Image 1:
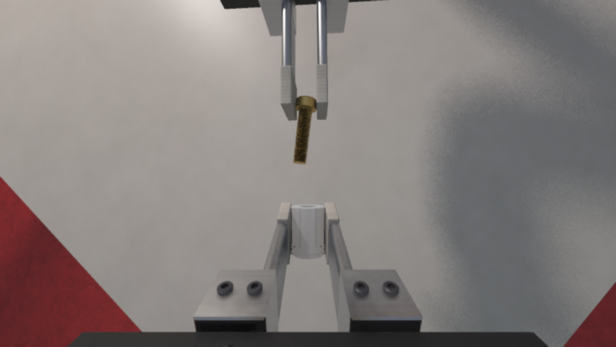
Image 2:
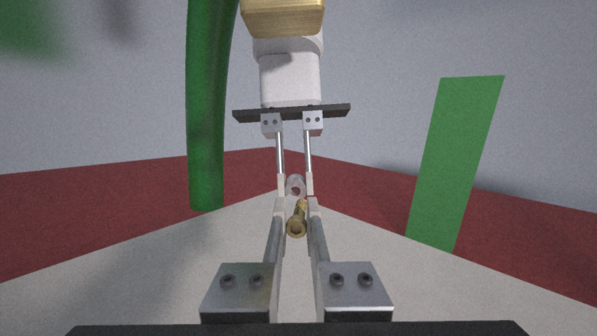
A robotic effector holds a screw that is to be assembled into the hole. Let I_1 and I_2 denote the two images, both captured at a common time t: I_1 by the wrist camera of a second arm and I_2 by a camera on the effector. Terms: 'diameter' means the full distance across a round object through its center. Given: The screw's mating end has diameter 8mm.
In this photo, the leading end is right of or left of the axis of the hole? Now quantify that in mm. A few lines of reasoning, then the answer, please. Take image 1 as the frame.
Leading end at (299, 163), hole at (308, 206)
Gap along the axis ≈ 23.8 mm
Pushed straight in, it lands at (299, 206)
Its miss has a component of 8.5 px left
Scale that way ≈ 1.8 px/mm
Offset = 8.5 / 1.8 = 4.7 mm
So: 4.7 mm left
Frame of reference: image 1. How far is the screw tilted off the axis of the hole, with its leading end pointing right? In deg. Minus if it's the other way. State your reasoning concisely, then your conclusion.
Leading end at (299, 163)
30 mm back along its center line: (305, 111)
If it were straight, that would be at (299, 110)
The difference has a component of 5.8 px right
At about 1.76 px/mm, that's 5.8 / 1.76 = 3.3 mm
Its back end leans asin(3.3 / 30) = 6° that way, so its leading end points left
So: -6
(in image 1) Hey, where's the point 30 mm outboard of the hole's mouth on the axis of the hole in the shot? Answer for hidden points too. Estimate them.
(308, 152)
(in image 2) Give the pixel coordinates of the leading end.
(301, 203)
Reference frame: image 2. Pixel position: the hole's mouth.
(295, 191)
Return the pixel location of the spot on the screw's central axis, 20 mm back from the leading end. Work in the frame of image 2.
(298, 215)
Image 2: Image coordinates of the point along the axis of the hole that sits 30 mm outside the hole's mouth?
(295, 205)
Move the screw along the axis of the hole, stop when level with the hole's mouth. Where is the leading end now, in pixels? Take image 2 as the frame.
(301, 192)
